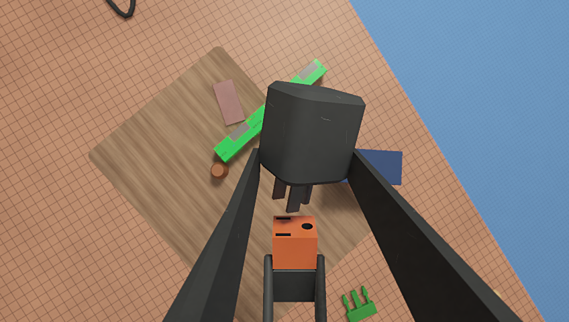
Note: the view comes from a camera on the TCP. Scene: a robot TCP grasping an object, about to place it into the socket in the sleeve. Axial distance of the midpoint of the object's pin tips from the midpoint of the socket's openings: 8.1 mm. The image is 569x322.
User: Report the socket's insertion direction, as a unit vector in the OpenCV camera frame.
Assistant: [0.00, 0.92, 0.38]
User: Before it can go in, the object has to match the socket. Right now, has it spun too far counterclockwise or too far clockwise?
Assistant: counterclockwise
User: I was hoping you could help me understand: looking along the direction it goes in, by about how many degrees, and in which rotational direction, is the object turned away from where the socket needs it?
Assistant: 31° counterclockwise
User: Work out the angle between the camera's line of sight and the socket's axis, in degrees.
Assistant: 55 degrees
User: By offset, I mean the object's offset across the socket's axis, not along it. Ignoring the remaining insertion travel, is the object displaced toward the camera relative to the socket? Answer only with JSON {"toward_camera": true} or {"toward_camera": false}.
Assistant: {"toward_camera": false}
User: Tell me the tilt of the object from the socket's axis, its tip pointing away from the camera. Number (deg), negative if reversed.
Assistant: -3
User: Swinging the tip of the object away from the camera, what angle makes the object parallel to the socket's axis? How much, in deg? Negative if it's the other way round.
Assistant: +3
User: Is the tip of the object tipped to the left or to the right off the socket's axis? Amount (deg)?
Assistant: left, 10 degrees
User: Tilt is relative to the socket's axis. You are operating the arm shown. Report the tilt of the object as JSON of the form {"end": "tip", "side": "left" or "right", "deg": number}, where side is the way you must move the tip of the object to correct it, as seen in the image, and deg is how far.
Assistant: {"end": "tip", "side": "right", "deg": 10}
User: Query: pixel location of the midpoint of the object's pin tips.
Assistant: [294, 204]
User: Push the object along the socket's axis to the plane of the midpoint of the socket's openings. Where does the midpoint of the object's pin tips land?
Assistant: [293, 218]
